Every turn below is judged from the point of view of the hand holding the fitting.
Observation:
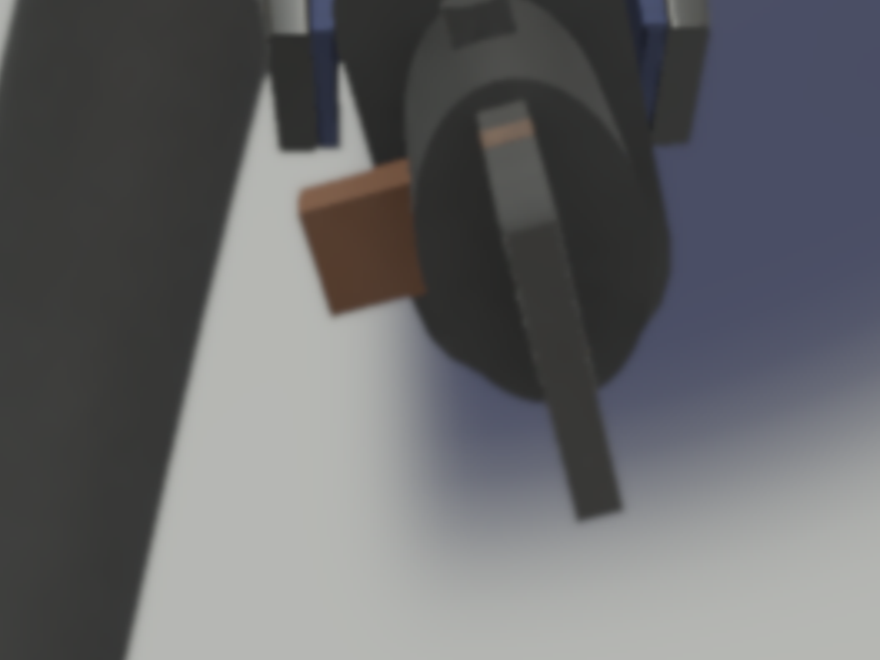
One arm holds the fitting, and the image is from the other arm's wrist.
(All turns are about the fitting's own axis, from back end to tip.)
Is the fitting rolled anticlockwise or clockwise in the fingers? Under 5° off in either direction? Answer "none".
clockwise
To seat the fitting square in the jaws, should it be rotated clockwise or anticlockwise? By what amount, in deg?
14° anticlockwise
